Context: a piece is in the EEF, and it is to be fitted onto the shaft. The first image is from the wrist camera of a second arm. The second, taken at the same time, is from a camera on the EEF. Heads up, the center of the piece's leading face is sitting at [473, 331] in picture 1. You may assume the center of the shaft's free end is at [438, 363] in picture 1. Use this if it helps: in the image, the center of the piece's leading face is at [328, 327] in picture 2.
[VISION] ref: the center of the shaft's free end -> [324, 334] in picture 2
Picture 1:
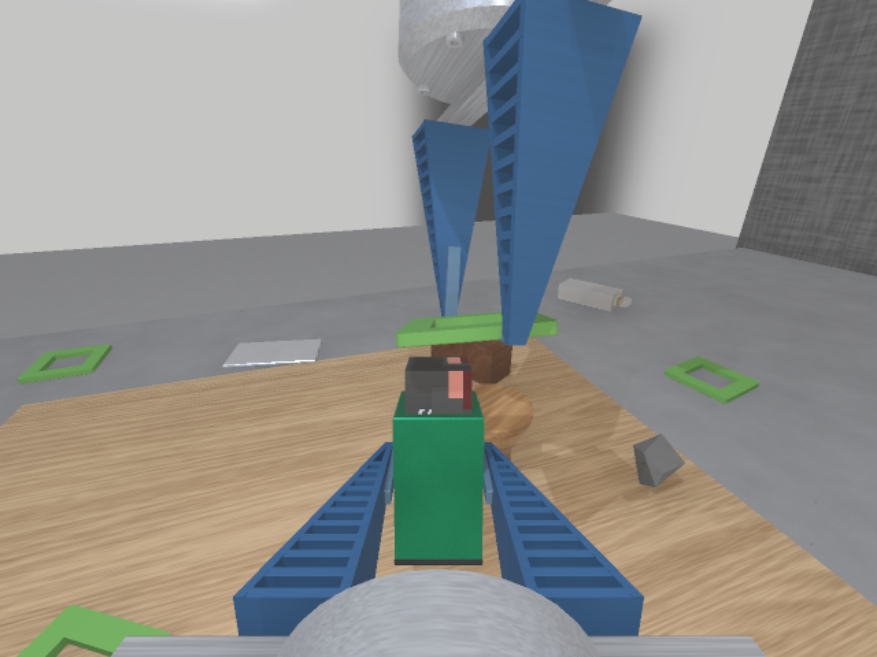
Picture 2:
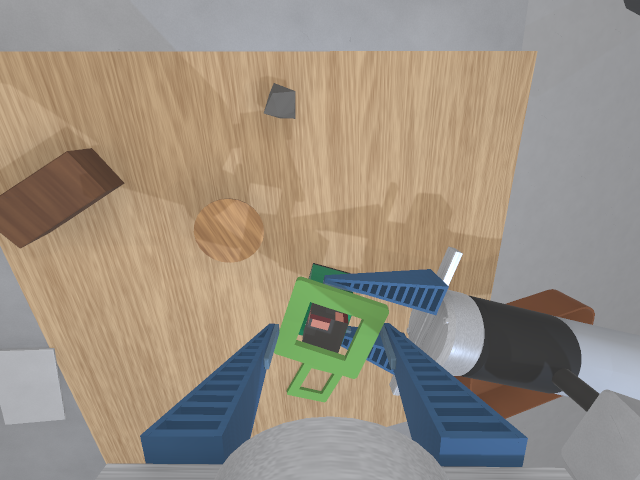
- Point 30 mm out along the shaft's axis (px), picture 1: [438, 280]
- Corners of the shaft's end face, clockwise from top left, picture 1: [409, 356], [467, 356], [472, 370], [404, 370]
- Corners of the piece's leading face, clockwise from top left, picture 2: [297, 275], [389, 305], [355, 374], [273, 347]
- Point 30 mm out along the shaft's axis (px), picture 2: [323, 371]
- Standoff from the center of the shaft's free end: 11.5 mm
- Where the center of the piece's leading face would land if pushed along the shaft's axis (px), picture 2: [328, 316]
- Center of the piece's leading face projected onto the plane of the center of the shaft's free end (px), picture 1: [473, 362]

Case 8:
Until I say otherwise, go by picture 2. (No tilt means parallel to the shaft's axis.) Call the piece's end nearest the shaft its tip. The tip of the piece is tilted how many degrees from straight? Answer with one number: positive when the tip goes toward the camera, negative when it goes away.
+4.4°

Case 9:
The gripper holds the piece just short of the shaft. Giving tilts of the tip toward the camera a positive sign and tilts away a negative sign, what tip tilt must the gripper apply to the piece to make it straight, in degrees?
-4.4°

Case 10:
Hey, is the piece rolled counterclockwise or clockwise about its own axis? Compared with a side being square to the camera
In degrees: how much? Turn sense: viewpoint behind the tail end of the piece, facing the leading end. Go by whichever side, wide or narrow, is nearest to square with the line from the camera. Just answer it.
Clockwise, 13.7°

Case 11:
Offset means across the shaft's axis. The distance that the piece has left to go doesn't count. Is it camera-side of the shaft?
Yes.

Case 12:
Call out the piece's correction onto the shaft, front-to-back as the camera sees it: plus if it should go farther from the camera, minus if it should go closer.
+12.5 mm

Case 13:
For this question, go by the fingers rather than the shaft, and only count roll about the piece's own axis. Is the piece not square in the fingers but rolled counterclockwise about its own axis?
No

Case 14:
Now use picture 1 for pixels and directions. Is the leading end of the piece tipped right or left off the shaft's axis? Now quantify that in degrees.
Right, 5.1°

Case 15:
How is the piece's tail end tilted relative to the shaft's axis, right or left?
Left
